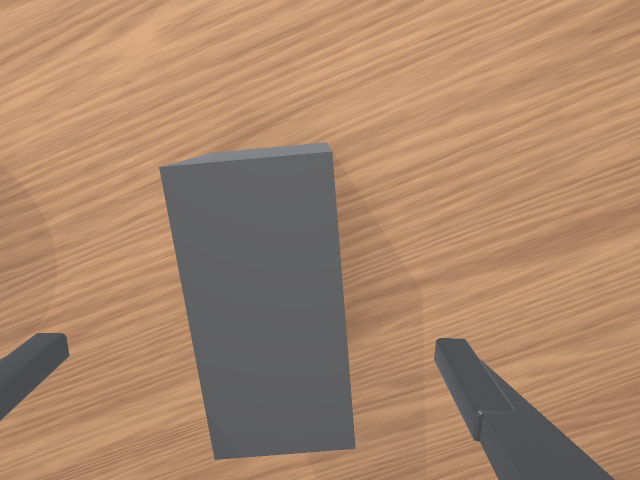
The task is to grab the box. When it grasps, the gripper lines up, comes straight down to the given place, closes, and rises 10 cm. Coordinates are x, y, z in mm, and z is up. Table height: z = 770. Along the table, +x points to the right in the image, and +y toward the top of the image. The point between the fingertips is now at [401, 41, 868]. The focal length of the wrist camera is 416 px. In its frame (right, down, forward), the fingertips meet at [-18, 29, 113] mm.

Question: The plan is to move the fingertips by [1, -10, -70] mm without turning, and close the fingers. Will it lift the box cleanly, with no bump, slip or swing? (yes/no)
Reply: yes
